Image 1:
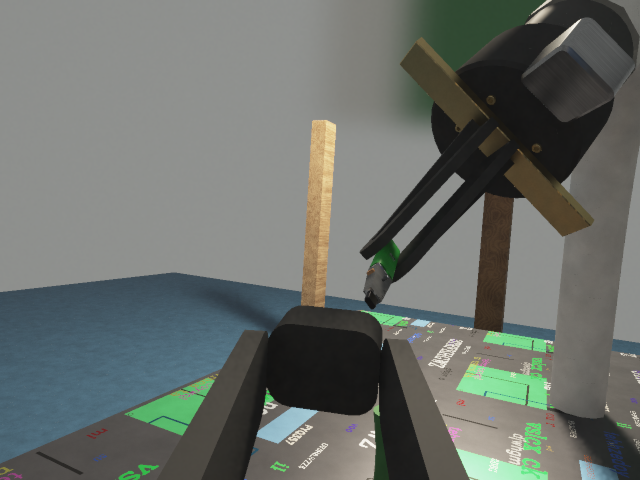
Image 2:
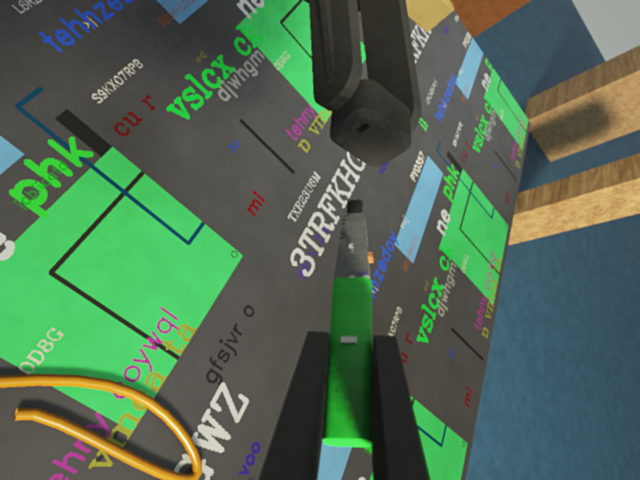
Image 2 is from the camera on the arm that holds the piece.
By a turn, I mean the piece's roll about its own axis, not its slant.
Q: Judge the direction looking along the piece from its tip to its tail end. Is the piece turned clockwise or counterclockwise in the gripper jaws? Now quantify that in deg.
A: 9° clockwise
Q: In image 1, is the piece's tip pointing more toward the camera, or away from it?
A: Toward
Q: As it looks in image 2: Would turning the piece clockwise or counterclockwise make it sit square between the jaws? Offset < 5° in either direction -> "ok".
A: Clockwise
